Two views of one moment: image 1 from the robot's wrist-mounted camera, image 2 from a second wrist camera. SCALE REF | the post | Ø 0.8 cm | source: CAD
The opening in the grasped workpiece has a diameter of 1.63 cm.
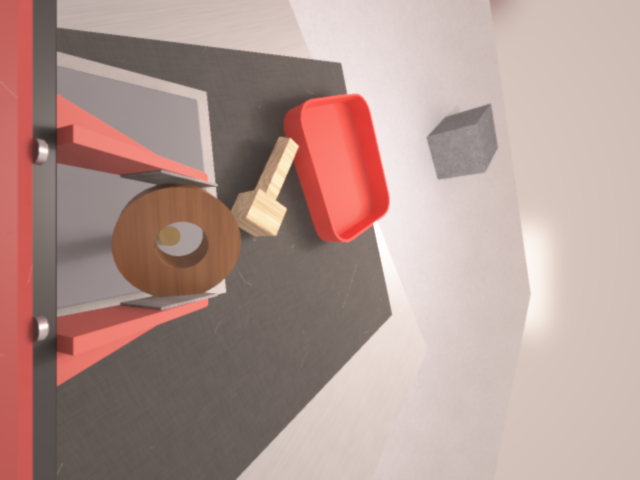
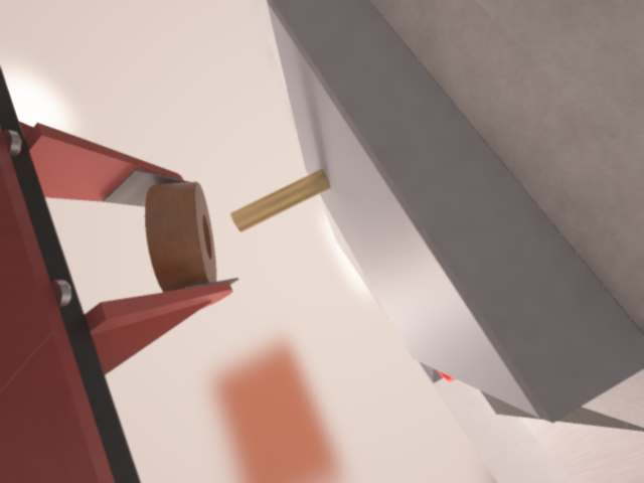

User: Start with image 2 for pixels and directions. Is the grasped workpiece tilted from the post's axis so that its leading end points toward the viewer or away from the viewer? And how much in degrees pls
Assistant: away, 8°
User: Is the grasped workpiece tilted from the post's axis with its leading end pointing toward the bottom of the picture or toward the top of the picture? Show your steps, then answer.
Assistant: Leading end at [207, 237]
10 mm back along its center line: [176, 240]
If it were straight, that would be at [181, 249]
The difference has a component of 10.1 px toward the top of the picture
At about 2.93 px/mm, that's 10.1 / 2.93 = 3.4 mm
Its back end leans asin(3.4 / 10) = 20° that way, so its leading end points toward the bottom of the picture
=> down
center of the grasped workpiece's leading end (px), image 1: [179, 235]
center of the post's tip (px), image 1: [170, 236]
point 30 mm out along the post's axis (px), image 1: [201, 235]
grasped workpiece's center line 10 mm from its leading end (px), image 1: [181, 242]
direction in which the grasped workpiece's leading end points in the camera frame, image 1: [-0.49, -0.27, 0.83]
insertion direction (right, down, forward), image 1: [-0.71, 0.00, 0.70]
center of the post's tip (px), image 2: [236, 222]
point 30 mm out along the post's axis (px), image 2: [158, 261]
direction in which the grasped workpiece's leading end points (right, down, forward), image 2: [0.96, -0.14, 0.25]
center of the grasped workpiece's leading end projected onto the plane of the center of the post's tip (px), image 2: [236, 222]
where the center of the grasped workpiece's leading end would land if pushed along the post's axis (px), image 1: [169, 235]
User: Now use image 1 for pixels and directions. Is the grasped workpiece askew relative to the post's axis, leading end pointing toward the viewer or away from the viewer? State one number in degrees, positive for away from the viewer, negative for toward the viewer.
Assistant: 15
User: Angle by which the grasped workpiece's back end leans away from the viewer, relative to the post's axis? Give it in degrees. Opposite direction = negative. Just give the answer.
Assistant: -15
